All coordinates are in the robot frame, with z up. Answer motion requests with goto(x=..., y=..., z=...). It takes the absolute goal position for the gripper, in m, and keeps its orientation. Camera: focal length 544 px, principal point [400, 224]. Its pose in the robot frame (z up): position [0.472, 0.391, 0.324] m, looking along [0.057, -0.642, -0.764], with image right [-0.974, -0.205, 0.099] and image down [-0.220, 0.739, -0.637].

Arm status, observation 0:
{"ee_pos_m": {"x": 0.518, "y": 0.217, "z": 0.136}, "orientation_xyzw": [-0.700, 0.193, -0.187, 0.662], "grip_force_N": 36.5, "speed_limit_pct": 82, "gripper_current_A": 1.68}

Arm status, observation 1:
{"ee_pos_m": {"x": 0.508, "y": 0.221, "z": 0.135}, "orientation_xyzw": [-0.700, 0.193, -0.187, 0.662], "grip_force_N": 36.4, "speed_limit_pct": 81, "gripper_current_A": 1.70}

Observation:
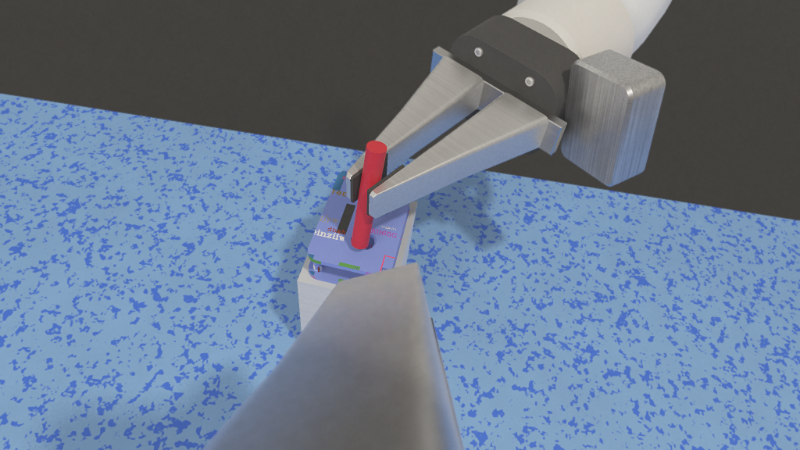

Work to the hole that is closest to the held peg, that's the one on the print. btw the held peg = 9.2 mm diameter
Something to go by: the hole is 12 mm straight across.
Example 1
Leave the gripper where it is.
goto(x=0.508, y=0.221, z=0.135)
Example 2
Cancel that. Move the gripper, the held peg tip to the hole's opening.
goto(x=0.507, y=0.215, z=0.131)
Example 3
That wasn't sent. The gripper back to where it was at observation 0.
goto(x=0.518, y=0.217, z=0.136)
